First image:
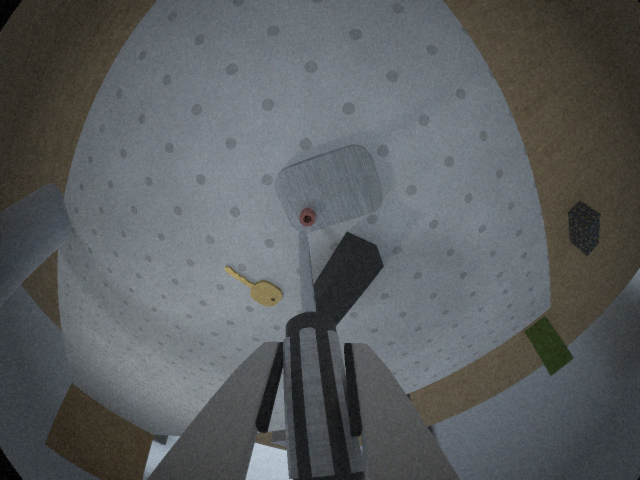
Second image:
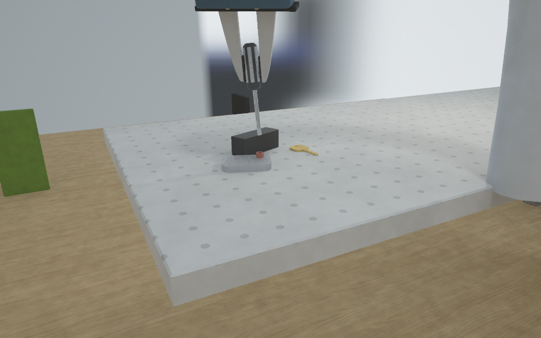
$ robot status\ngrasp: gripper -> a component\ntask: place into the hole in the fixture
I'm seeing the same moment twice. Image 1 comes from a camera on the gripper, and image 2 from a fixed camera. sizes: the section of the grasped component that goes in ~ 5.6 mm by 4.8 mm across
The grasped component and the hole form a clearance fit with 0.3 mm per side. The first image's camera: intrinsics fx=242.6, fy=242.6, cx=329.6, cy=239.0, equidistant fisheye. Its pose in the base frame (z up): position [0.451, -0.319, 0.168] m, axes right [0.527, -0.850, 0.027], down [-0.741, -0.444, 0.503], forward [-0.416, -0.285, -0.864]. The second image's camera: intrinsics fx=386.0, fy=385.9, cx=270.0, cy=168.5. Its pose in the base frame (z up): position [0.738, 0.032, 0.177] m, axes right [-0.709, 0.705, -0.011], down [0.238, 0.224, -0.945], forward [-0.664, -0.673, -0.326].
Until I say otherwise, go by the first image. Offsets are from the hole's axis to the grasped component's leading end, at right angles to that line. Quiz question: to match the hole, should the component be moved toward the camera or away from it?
Away from it

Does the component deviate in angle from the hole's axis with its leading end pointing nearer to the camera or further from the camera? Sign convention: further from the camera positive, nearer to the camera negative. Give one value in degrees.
-1

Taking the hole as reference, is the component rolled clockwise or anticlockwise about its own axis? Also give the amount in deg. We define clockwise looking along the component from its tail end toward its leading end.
Hard to tell from this view: probably between 33° clockwise and 2° clockwise. I'd look again from closer, or from another side.

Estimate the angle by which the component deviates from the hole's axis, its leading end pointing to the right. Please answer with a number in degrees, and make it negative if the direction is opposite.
-6

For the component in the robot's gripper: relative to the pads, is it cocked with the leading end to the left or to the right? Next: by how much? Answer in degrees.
7° left
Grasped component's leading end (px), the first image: [303, 234]
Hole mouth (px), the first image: [307, 219]
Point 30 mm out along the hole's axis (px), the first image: [304, 242]
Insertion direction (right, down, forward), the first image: [-0.03, -0.50, 0.86]
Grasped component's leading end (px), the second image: [259, 135]
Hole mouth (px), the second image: [259, 152]
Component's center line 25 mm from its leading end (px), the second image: [257, 116]
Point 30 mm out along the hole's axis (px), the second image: [259, 131]
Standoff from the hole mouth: 0.0257 m
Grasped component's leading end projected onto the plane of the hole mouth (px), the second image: [259, 153]
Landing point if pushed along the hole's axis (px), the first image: [305, 215]
